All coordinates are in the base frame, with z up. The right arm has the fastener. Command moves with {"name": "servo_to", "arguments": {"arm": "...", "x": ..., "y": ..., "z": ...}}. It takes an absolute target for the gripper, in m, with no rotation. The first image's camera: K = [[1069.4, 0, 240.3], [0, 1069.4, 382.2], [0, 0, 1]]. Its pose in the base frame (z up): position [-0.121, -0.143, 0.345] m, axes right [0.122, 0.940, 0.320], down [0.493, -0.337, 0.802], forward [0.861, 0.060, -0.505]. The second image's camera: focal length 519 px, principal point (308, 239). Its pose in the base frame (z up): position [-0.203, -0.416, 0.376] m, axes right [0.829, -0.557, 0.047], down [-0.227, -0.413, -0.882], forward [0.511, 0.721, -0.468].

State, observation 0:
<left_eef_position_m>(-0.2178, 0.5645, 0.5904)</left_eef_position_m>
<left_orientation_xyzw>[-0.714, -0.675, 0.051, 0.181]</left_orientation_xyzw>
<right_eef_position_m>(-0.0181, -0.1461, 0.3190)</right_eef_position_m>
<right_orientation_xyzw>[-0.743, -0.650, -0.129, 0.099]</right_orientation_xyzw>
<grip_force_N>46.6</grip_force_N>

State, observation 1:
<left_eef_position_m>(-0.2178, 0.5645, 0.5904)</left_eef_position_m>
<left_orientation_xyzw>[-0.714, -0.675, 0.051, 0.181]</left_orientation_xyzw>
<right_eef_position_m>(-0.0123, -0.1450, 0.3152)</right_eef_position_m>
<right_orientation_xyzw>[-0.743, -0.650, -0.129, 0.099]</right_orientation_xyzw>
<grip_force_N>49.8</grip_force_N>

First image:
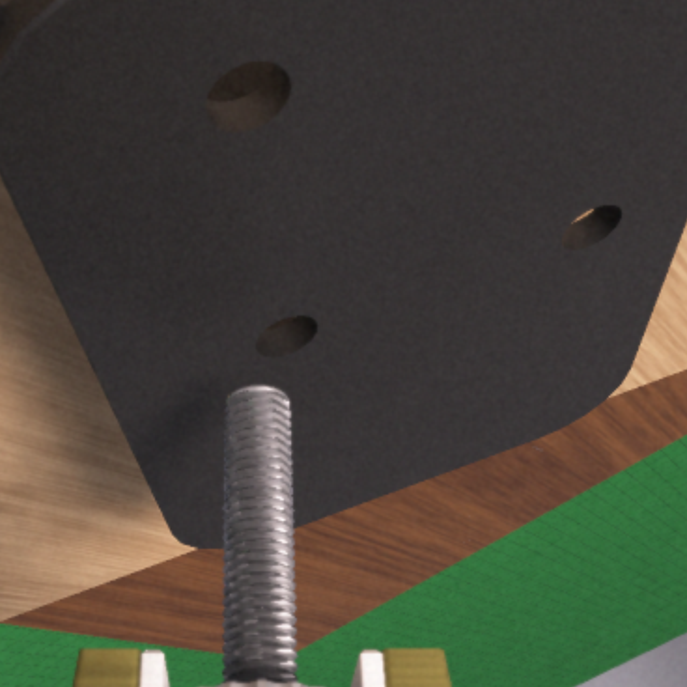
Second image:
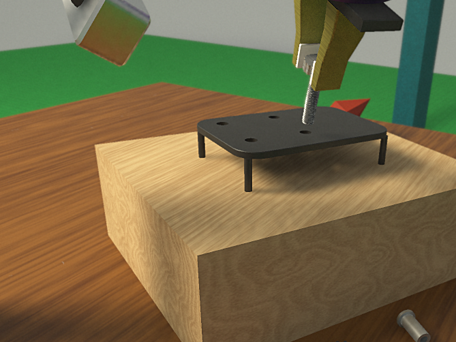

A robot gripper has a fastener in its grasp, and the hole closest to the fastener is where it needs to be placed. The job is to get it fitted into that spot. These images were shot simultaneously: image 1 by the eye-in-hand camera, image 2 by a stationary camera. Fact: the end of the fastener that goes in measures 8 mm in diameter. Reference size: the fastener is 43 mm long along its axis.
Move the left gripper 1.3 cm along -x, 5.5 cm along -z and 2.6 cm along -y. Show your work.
Now at (-0.2178, 0.5645, 0.5904)
Move by (-0.0130, -0.0260, -0.0550)
x: -0.2178 - 0.0130 = -0.2308
y: 0.5645 - 0.0260 = 0.5385
z: 0.5904 - 0.0550 = 0.5354
Final answer: {"name": "servo_to", "arguments": {"arm": "left", "x": -0.2308, "y": 0.5385, "z": 0.5354}}
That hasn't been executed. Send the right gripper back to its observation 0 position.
{"name": "servo_to", "arguments": {"arm": "right", "x": -0.0181, "y": -0.1461, "z": 0.3190}}
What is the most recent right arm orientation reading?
[-0.743, -0.650, -0.129, 0.099]
